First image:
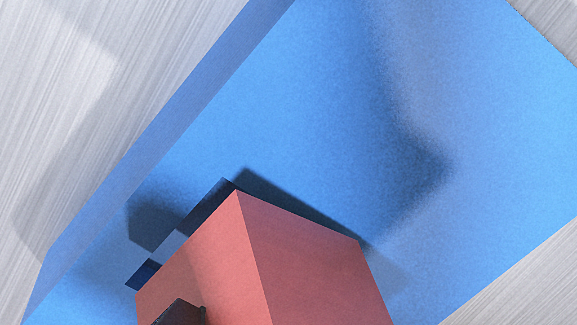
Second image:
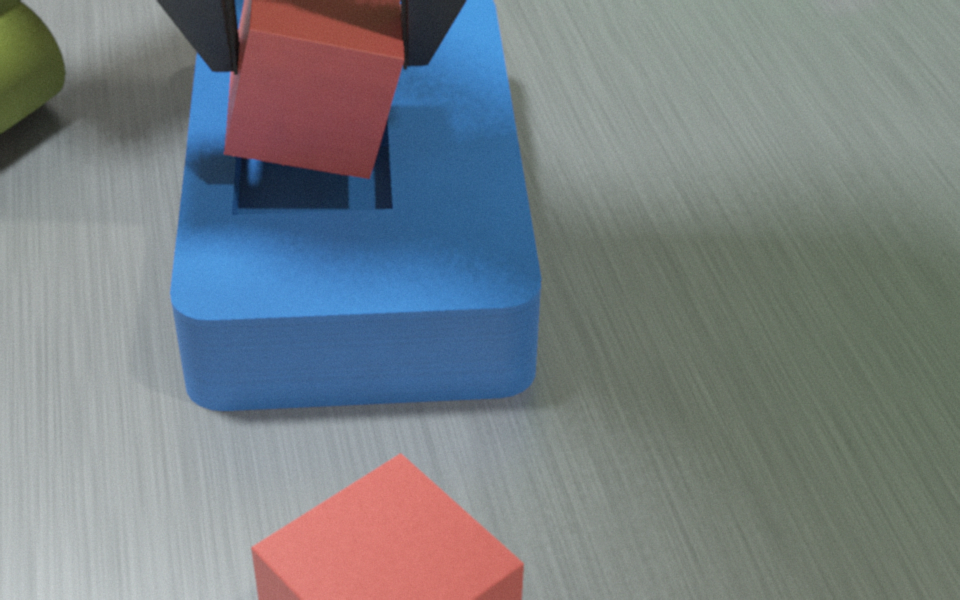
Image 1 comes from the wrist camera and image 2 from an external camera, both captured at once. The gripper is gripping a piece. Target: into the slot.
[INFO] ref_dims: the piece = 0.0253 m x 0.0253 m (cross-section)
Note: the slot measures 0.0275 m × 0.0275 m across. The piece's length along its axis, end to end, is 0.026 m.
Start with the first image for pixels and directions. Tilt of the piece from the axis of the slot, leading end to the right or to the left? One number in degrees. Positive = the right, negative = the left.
-11

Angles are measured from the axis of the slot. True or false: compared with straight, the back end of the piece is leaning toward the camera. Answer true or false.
false

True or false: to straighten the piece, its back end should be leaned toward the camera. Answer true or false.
true

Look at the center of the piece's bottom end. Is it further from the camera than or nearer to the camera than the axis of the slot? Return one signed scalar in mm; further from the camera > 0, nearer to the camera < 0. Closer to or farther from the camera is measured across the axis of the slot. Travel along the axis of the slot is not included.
-5.6

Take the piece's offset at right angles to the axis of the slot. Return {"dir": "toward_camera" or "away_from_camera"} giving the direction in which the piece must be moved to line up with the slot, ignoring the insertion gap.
{"dir": "away_from_camera"}

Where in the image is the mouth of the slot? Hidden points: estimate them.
(239, 271)

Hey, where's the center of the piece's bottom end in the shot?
(248, 266)

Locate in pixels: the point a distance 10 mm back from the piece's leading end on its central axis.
(262, 319)

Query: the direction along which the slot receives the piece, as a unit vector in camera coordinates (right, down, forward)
[-0.06, -0.55, 0.84]

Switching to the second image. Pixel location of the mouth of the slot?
(312, 163)

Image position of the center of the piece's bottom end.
(298, 123)

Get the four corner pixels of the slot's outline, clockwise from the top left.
(238, 121), (387, 116), (393, 208), (231, 214)

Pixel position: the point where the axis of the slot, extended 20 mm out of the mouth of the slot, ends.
(305, 68)

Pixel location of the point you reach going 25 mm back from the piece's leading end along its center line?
(327, 5)

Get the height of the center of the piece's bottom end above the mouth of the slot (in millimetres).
5.0 mm

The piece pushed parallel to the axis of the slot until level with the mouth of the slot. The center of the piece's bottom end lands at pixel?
(300, 146)

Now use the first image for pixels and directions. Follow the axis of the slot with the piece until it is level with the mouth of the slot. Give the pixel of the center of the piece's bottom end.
(248, 245)

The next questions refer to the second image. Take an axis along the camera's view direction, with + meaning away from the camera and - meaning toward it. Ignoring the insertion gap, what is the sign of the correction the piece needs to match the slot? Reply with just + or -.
-

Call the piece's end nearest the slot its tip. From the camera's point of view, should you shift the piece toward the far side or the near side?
The near side
